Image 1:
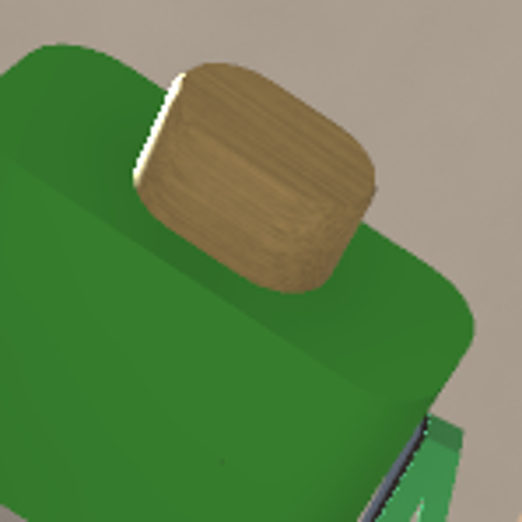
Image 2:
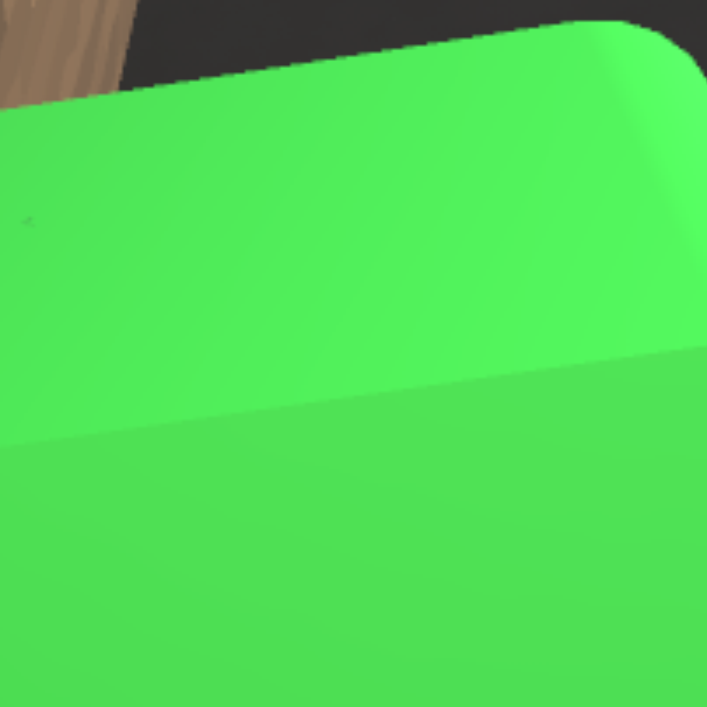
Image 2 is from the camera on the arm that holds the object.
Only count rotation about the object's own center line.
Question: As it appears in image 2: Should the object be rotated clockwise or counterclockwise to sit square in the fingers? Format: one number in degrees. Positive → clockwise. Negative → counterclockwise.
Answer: 10
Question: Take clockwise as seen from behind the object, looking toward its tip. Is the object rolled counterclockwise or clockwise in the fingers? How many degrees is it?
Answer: 10° counterclockwise
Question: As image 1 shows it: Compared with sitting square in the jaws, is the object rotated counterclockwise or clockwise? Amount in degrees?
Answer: 10° clockwise
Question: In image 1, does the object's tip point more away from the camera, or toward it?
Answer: toward
